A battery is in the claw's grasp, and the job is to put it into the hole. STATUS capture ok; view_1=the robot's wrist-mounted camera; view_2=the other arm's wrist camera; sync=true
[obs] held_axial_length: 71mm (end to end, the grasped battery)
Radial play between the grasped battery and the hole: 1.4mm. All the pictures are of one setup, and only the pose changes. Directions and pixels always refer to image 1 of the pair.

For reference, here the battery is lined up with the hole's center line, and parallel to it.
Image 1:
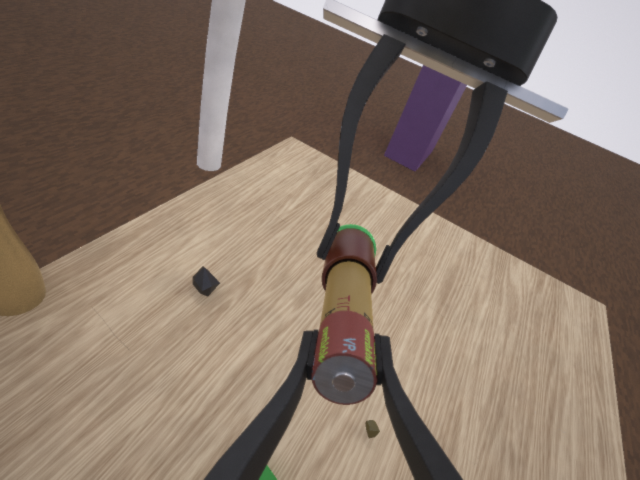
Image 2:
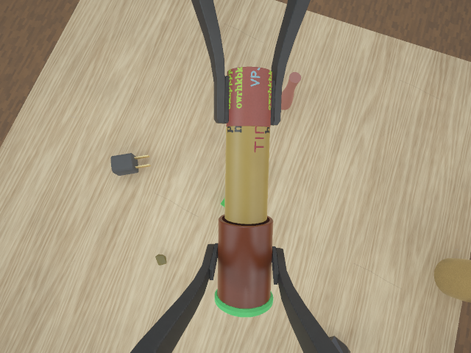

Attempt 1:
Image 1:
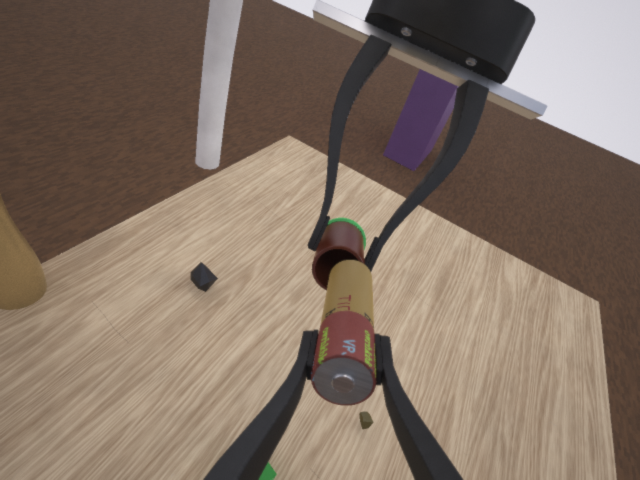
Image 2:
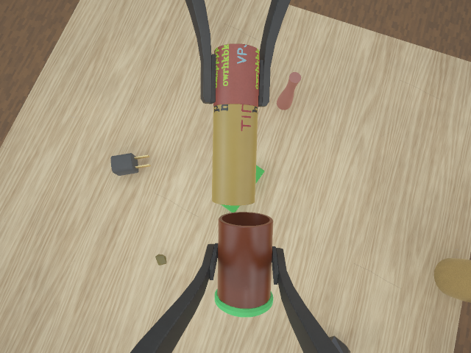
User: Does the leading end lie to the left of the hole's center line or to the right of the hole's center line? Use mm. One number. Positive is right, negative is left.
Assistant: 6.7

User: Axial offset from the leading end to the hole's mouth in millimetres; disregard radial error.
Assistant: 9.1 mm

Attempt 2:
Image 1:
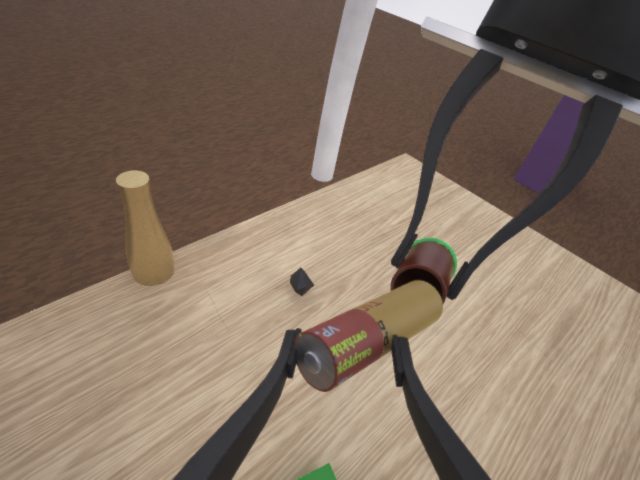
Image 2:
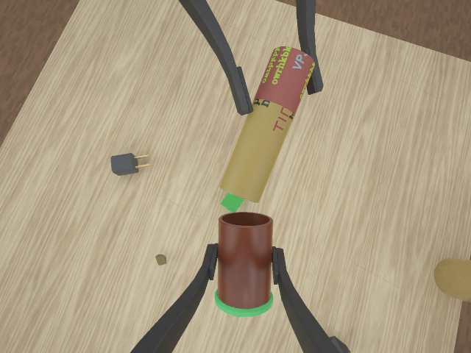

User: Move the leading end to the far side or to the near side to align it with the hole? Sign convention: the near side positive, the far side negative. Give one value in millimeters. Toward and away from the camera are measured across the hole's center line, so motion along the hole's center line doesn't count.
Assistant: -1.4

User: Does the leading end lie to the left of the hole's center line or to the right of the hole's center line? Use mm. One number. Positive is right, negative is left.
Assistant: 3.9

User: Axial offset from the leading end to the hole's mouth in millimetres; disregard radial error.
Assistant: 12.3 mm

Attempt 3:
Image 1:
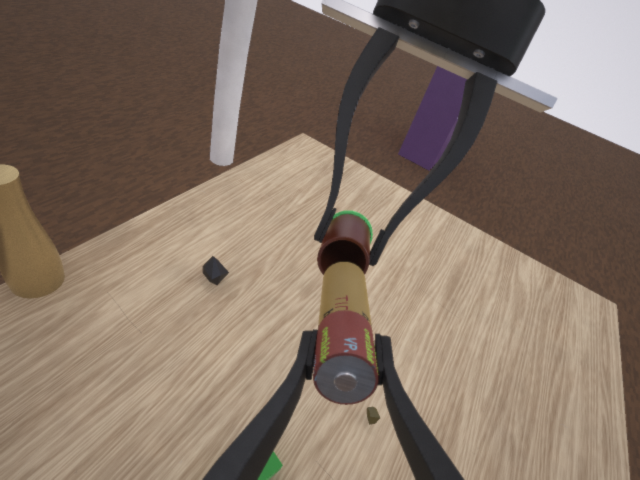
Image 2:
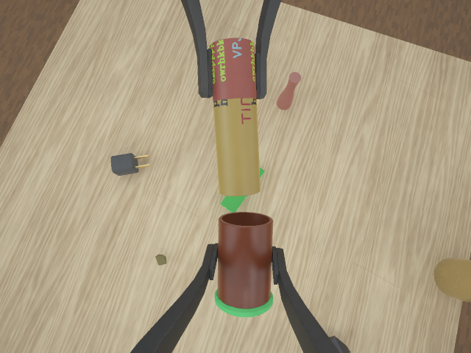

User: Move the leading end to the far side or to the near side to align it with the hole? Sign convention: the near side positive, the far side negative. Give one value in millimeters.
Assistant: 4.6

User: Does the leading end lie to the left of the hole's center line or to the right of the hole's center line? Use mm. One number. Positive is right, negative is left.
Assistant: 2.3

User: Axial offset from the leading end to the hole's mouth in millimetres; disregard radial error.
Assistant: 12.8 mm

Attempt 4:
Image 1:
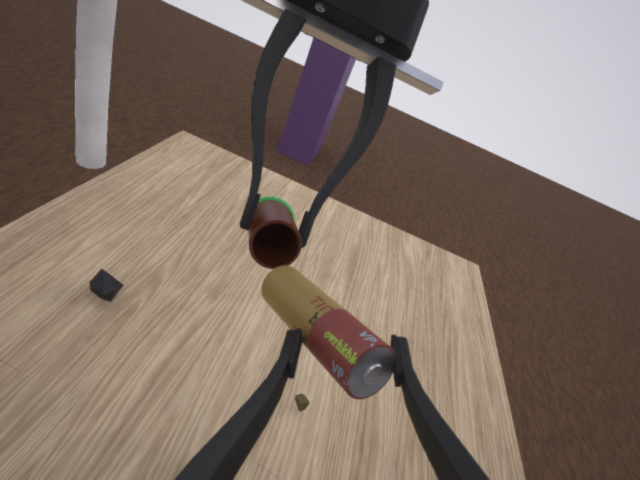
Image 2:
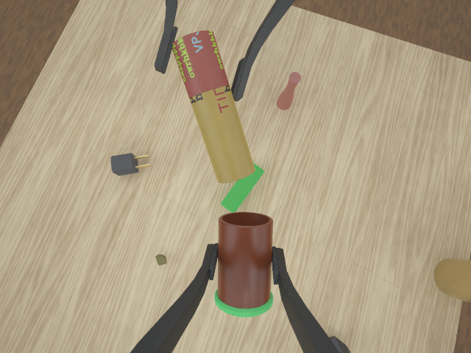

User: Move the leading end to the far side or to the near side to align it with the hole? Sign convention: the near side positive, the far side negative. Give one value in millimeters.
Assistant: 12.9

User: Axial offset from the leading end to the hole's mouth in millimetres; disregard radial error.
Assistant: 19.8 mm

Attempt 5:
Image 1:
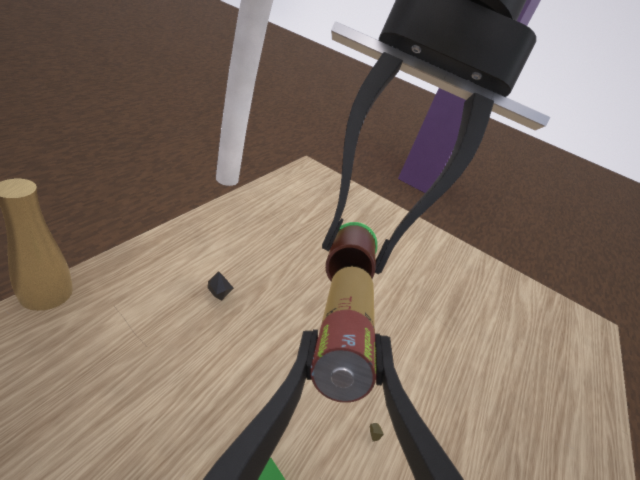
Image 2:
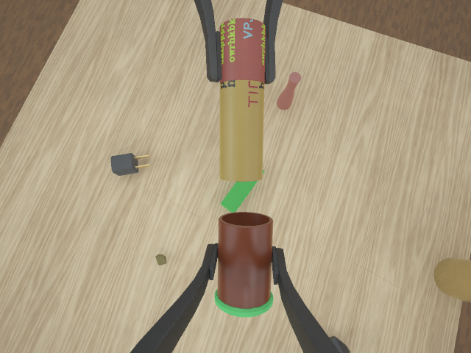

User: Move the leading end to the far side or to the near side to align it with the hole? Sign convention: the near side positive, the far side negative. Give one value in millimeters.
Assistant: 1.4

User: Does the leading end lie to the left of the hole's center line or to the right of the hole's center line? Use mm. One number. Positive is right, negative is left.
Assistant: 2.5

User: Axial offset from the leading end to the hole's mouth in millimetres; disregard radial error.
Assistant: 19.8 mm
